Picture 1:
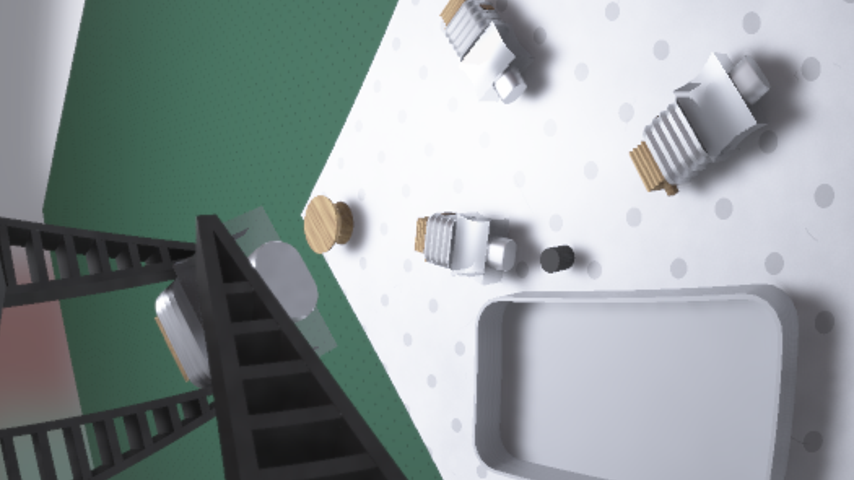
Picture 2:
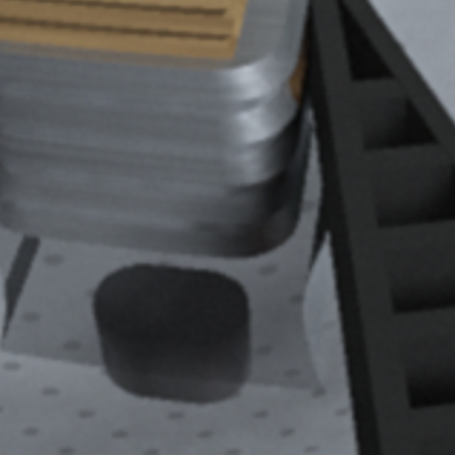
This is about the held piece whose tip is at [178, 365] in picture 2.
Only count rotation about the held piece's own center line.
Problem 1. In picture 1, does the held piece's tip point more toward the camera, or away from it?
toward

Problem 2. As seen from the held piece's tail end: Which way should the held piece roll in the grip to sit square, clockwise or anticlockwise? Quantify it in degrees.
12 degrees anticlockwise
